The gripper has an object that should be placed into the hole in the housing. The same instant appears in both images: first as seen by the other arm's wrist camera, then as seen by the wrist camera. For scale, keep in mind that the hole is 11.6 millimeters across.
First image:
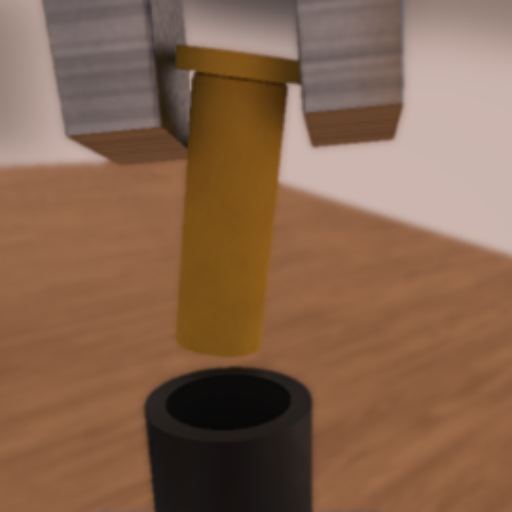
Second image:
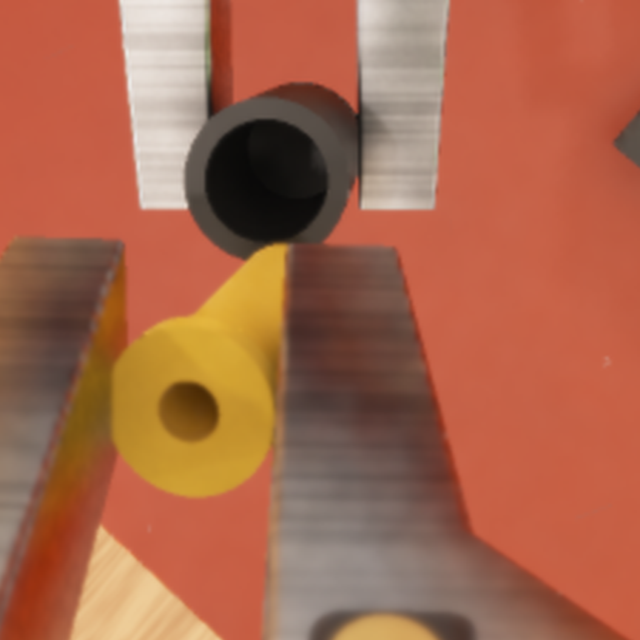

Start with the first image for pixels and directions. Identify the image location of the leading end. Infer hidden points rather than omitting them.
[218, 342]
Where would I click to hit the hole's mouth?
[228, 400]
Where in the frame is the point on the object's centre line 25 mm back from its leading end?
[240, 83]
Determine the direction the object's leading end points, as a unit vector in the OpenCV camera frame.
[-0.12, 0.92, 0.36]
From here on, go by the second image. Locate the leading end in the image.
[285, 291]
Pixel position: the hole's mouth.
[266, 180]
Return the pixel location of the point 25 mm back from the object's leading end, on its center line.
[200, 397]
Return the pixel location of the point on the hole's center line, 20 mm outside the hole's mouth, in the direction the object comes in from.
[231, 215]
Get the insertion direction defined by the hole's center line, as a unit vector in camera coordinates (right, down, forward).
[0.06, -0.01, 1.00]
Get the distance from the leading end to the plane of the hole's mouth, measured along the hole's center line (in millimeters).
1.7 mm
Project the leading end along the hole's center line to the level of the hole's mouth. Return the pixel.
[287, 287]
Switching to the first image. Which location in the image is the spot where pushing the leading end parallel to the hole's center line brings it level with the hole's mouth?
[218, 357]
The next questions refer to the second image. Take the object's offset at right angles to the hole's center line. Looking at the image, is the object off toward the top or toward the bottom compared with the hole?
It's off toward the bottom of the image.
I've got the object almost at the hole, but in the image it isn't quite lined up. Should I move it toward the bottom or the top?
top
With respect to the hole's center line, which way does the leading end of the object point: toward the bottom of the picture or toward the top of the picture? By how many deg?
Up, 4 degrees
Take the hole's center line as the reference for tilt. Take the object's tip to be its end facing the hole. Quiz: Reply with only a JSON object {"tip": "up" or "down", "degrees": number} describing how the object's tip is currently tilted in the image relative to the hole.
{"tip": "up", "degrees": 4}
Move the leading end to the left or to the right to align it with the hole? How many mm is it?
Left, 2.0 mm
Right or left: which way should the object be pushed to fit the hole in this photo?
It should be pushed to the left.
